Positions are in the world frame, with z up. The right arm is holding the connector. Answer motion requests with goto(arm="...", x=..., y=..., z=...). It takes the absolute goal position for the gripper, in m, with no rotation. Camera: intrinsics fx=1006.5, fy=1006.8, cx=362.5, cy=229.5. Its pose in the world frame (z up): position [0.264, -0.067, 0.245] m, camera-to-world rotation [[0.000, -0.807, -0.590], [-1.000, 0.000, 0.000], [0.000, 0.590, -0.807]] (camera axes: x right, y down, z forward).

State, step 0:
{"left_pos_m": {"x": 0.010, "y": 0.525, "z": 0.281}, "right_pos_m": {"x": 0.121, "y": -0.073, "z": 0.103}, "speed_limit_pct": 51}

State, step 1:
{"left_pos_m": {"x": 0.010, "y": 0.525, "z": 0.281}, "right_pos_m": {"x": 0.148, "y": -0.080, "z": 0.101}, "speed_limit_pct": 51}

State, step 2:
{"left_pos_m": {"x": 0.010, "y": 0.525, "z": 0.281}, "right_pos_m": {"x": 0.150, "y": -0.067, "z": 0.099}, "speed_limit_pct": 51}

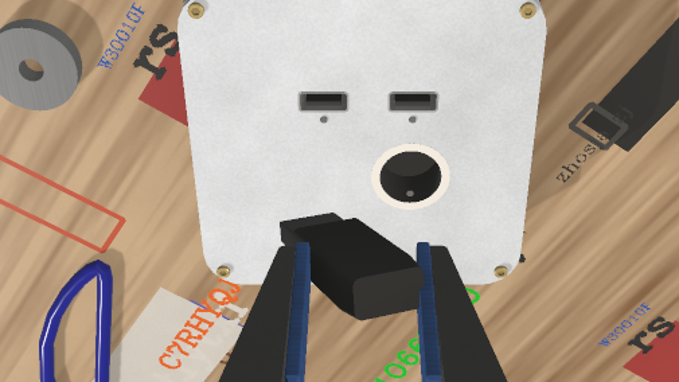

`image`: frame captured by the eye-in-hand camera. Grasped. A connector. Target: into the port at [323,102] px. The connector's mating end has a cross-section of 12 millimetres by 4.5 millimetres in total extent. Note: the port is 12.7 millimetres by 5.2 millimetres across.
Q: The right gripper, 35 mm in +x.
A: goto(arm="right", x=0.185, y=-0.067, z=0.099)

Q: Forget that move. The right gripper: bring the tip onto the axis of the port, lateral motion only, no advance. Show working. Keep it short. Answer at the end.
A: Now at {"x": 0.150, "y": -0.067, "z": 0.099}
Move by {"x": -0.011, "y": -0.001, "z": 0.000}
x: 0.150 - 0.011 = 0.139
y: -0.067 - 0.001 = -0.068
z: 0.099 + 0.000 = 0.099
Answer: goto(arm="right", x=0.139, y=-0.068, z=0.099)
